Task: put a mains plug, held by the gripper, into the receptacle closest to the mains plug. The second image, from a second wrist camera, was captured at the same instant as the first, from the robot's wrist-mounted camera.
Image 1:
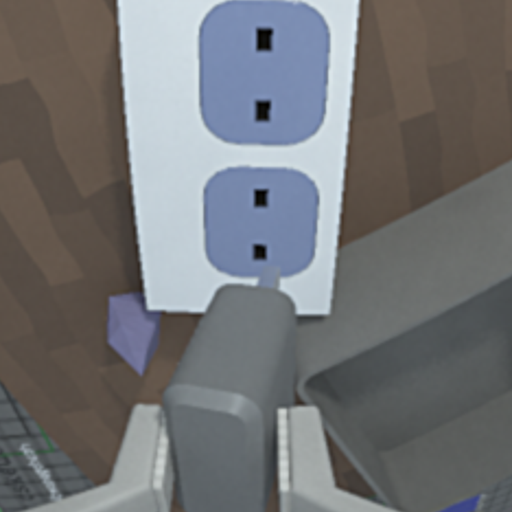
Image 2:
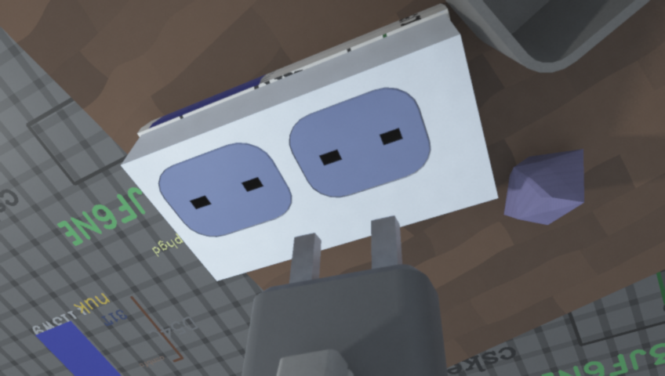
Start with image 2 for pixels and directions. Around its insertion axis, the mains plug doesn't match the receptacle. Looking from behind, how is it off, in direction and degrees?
Counter-clockwise by 2°
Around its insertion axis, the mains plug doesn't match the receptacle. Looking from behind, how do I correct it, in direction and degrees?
Clockwise by 2°
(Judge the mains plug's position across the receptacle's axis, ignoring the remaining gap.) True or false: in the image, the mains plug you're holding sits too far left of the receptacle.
True
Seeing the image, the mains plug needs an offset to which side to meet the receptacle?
The right
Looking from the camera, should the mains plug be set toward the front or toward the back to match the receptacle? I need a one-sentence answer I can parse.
It should be set toward the back.
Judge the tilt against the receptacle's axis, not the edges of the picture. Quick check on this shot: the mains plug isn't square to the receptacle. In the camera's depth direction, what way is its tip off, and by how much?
Toward the camera, 14°
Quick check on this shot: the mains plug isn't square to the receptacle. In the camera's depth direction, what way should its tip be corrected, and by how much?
Away from the camera, 14°
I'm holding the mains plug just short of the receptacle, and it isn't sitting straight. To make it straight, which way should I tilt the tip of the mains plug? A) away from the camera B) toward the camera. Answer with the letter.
A
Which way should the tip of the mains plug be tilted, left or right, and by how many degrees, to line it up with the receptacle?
Left, 4 degrees
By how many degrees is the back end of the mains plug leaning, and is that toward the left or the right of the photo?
4°, toward the left.
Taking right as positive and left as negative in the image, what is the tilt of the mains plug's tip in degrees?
4°
